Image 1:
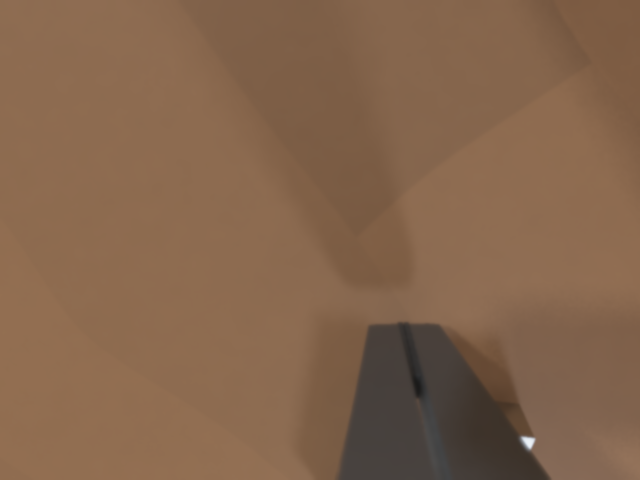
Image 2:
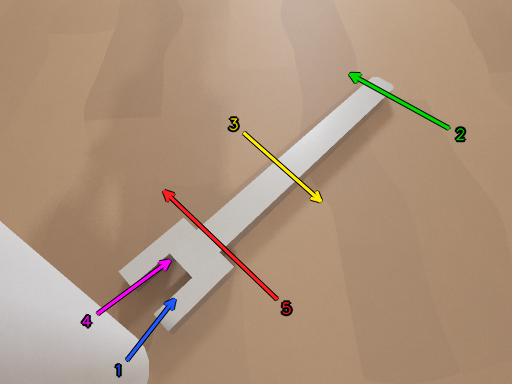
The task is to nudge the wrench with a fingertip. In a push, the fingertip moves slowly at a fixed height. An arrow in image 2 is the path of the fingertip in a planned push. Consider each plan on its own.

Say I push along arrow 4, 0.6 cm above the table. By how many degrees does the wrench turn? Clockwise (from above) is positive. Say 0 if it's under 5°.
0

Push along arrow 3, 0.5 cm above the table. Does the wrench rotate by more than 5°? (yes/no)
yes

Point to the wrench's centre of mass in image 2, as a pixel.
(278, 181)

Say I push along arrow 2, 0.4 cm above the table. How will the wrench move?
It slides, and turns counterclockwise by about 15° (seen from above).
